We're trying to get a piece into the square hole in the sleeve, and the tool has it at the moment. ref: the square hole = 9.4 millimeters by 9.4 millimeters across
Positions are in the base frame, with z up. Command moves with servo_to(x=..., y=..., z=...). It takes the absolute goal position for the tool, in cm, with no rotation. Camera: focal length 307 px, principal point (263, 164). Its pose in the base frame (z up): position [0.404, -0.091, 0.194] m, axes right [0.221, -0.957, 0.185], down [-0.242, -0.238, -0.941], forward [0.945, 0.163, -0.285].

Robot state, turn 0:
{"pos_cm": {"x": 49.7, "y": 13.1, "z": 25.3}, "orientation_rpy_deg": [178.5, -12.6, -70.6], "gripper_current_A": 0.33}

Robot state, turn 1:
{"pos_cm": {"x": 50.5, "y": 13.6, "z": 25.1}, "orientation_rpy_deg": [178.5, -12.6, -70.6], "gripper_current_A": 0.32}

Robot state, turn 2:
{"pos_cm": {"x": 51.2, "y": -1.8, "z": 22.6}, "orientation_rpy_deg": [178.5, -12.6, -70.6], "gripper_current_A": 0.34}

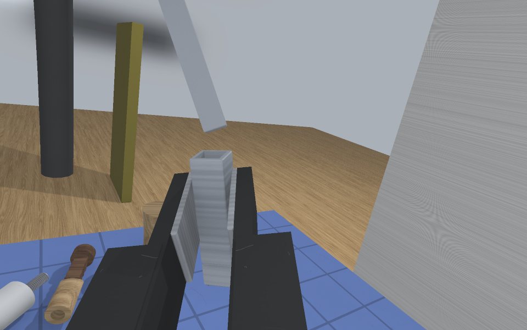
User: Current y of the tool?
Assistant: -1.8 cm
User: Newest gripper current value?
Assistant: 0.34 A
